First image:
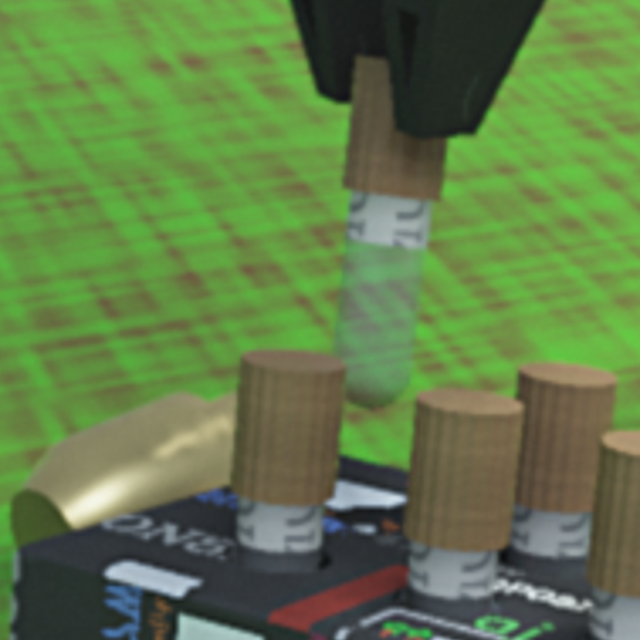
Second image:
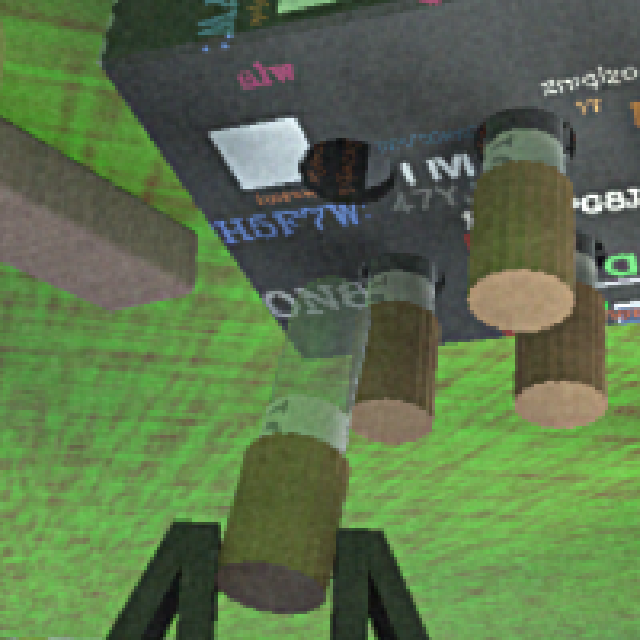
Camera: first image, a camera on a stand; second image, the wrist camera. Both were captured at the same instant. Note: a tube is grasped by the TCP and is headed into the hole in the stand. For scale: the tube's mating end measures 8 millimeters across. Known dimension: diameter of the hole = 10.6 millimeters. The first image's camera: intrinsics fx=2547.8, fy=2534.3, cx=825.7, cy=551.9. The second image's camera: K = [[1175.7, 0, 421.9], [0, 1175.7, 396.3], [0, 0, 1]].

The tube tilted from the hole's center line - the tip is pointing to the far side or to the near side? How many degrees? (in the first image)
6° to the near side
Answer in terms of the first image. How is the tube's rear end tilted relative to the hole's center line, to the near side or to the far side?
Far side
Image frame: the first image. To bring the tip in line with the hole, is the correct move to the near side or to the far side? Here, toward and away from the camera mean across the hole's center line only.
Far side
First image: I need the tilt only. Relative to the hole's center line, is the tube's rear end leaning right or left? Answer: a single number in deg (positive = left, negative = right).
-1
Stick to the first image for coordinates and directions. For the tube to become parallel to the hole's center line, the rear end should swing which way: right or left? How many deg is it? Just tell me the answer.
1° left
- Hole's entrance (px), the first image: (384, 519)
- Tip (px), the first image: (367, 407)
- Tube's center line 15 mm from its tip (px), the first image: (384, 261)
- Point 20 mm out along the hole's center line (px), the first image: (401, 332)
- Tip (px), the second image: (337, 287)
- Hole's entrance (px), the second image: (347, 173)
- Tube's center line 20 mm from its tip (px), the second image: (301, 446)
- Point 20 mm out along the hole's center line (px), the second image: (327, 327)
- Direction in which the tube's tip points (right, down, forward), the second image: [0.13, -0.80, 0.58]
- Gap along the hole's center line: 12 mm
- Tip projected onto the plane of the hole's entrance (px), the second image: (348, 196)
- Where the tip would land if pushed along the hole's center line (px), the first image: (356, 523)
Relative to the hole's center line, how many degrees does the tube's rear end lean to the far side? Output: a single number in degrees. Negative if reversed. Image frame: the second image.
-5
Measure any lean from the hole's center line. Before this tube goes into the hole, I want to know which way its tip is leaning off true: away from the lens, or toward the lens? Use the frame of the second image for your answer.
Away from the lens
